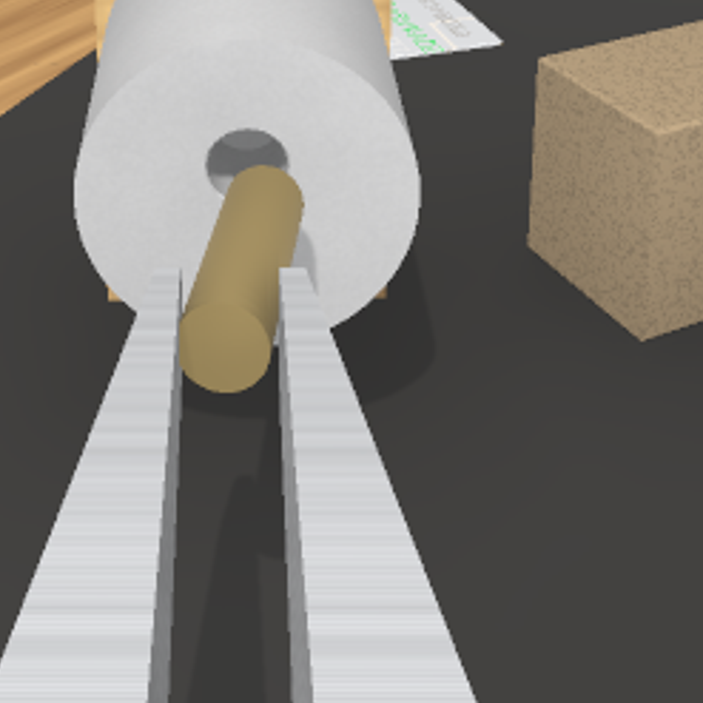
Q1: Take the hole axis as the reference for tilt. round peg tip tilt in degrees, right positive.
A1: 8
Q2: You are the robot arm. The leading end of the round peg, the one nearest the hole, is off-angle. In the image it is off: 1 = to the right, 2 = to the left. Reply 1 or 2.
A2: 1
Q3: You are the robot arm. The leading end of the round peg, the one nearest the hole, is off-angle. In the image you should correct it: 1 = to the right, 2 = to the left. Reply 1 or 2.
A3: 2
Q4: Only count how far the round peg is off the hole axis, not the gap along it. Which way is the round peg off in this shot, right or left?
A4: It's off to the right.
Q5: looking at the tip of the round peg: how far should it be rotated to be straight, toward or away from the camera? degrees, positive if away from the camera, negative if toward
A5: -6°
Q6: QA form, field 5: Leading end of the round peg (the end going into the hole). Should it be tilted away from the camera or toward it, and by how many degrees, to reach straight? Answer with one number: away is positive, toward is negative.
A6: -6°
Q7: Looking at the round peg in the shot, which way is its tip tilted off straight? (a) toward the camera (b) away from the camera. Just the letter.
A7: b
